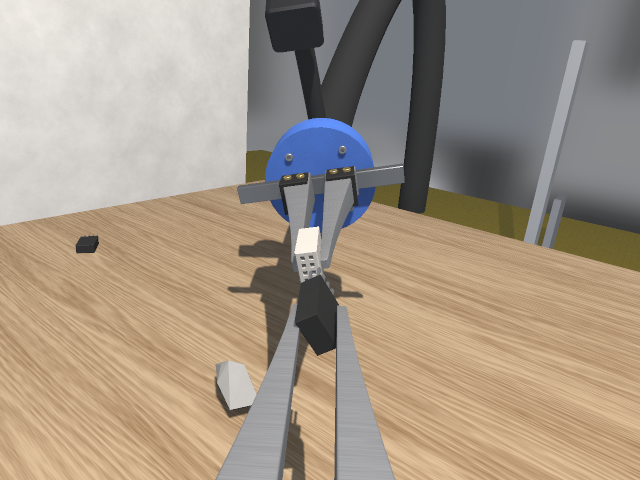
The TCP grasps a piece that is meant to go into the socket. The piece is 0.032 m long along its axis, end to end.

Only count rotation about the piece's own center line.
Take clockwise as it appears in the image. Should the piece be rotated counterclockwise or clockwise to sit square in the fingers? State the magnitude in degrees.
Clockwise, 30°
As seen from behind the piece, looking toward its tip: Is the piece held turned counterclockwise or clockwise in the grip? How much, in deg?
Counterclockwise, 30°
